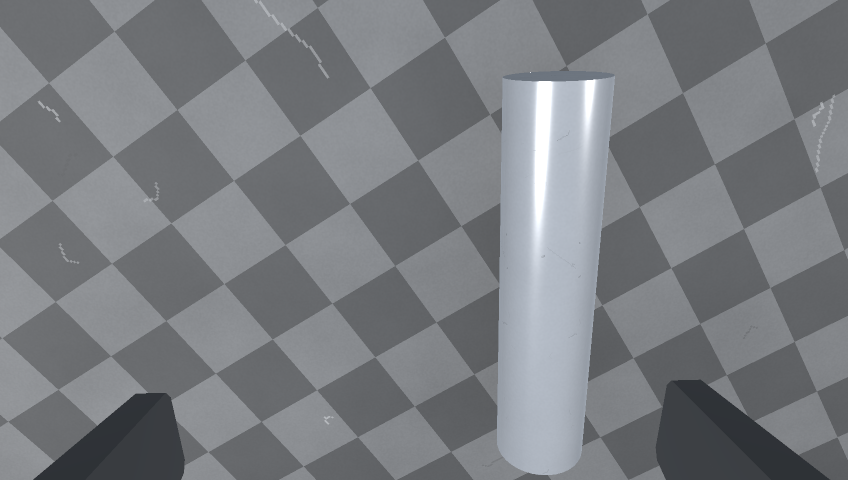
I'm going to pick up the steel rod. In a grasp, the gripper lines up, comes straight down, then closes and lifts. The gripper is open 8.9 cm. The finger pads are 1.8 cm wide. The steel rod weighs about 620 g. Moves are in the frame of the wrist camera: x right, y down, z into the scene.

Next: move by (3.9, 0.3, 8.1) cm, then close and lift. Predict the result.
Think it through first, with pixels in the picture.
Open fingertips: (406, 354) and (673, 347)
Their height above the table: 1.0 cm
Way in: clear.
The fingers overlap it by 1.9 cm from their tips.
Width at the pads: 2.8 cm
Once gripped, the pads press on it head-on.
Weight: about 620 g
Center of mass: (546, 284), 2.7 cm horizontally from the middle of where it's gripped
The pads can hold that.
Answer: It's held firmly, and lifts cleanly.

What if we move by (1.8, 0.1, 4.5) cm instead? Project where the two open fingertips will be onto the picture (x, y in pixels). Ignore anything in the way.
(322, 373) and (656, 365)

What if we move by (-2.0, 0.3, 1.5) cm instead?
(115, 421) and (537, 410)

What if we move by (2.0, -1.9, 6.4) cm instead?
(340, 292) and (634, 285)

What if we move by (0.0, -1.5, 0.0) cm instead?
(178, 347) and (661, 336)
